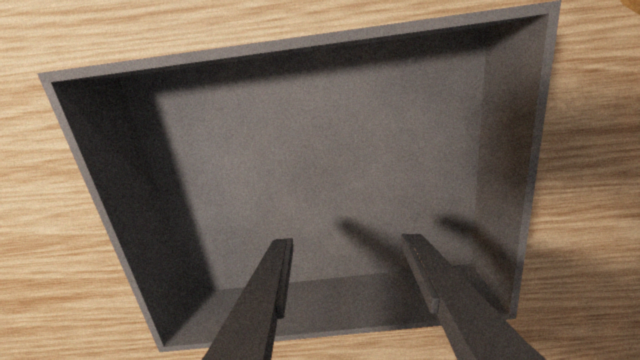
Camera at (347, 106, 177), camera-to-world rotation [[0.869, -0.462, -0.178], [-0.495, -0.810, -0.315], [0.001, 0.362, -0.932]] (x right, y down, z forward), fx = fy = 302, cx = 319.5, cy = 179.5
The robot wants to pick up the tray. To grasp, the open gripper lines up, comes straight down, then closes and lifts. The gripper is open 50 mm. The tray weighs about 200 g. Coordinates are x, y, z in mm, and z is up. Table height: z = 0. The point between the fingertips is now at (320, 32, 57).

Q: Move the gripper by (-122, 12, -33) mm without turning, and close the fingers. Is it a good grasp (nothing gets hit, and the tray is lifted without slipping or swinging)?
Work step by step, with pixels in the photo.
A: Open fingertips: (122, 282) and (201, 279)
Their height above the table: 24 mm
Way in: clear.
The fingers overlap it by 22 mm from their tips.
Width at the pads: 4 mm
Once gripped, the pads press on it head-on.
Weight: about 200 g
Center of mass: (316, 189), 111 mm horizontally from the middle of where it's gripped
The pads can hold that.
Answer: Yes.

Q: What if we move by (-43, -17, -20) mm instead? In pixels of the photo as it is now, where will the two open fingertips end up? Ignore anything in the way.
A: (247, 278) and (334, 275)

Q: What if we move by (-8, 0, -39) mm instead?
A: (286, 212) and (371, 208)

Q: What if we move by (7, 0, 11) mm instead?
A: (304, 250) and (421, 246)

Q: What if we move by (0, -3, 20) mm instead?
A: (292, 276) and (416, 271)
